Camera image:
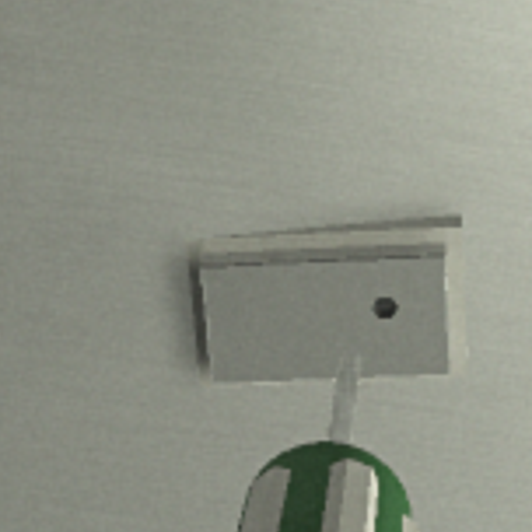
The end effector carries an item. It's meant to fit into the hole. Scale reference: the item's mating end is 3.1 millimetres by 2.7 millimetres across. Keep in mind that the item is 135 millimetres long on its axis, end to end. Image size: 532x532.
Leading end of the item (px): (351, 358)
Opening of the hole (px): (384, 307)
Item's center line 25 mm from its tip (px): (342, 418)
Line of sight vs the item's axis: 17°
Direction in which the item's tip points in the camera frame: [0.02, -0.36, 0.93]
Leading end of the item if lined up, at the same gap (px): (382, 371)
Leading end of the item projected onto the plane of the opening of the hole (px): (356, 295)
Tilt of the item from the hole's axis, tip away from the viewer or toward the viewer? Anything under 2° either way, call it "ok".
Away
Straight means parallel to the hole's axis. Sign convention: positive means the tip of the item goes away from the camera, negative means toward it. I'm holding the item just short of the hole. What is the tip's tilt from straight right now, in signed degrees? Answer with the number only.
7
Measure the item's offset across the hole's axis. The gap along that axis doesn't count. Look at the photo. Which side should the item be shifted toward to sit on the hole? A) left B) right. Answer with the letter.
B
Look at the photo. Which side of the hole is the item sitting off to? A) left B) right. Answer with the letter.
A
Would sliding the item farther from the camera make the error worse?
No
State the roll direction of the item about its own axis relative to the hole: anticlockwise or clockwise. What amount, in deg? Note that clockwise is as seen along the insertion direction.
Unclear from this view: probably between 10° clockwise and 32° anticlockwise. I'd look again from closer, or from another side.
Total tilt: 7°
